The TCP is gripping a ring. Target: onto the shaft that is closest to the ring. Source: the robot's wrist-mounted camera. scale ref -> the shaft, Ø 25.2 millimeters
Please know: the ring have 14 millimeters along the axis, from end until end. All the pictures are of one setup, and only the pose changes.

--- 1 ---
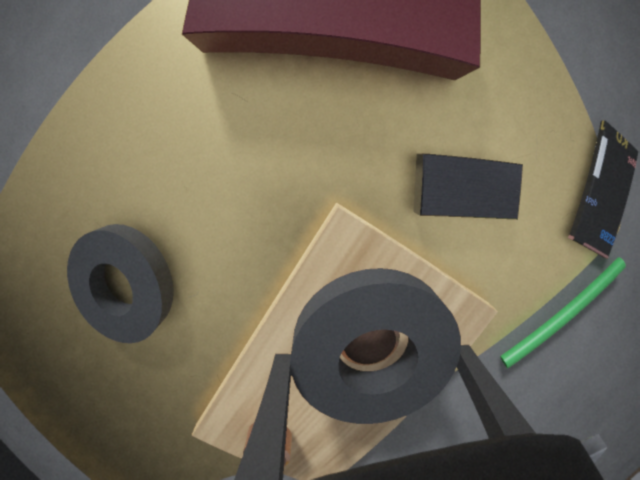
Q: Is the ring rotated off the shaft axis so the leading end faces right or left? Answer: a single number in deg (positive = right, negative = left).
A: 0

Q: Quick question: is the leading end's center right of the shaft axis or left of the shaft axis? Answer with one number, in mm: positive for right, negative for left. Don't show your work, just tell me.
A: 1.1

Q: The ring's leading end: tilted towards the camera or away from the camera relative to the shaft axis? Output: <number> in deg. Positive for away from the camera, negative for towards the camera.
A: 0

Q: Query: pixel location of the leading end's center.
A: [372, 342]

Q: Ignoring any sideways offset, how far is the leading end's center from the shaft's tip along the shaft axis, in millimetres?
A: 3.1 mm

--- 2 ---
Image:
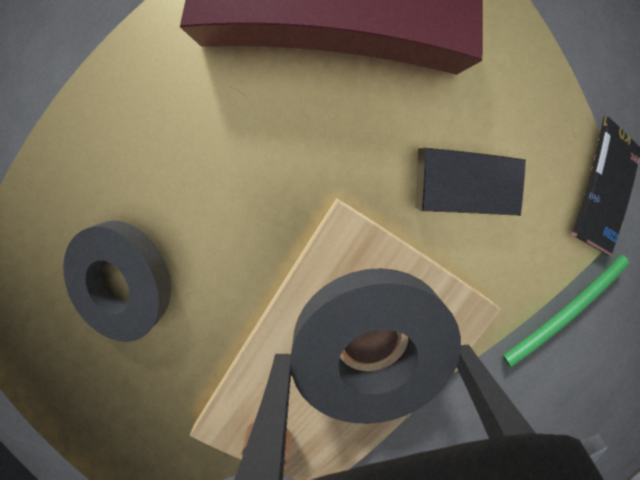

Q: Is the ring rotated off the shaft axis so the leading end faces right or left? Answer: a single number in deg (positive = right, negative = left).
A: 0

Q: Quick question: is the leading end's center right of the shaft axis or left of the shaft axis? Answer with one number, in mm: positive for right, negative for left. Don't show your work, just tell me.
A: 0.5

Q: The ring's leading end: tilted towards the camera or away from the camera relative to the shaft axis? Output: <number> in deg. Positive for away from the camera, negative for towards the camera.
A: 0

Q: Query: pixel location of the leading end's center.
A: [372, 342]

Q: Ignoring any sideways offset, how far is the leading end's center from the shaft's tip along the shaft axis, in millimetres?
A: 0.8 mm

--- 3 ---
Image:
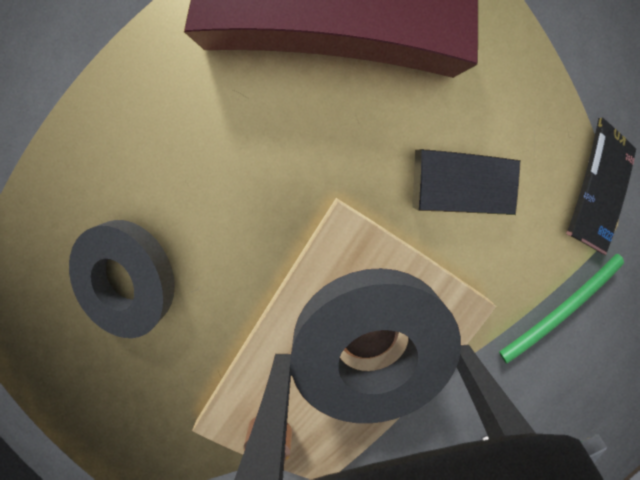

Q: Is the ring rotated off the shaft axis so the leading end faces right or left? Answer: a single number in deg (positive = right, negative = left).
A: 0

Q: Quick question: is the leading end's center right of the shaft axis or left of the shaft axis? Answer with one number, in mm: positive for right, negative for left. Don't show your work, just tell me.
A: 0.7

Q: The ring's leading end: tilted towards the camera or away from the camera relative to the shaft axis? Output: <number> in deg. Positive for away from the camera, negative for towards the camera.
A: 0

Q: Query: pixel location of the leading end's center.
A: [372, 342]

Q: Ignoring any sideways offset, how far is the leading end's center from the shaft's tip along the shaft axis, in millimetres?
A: 5.4 mm
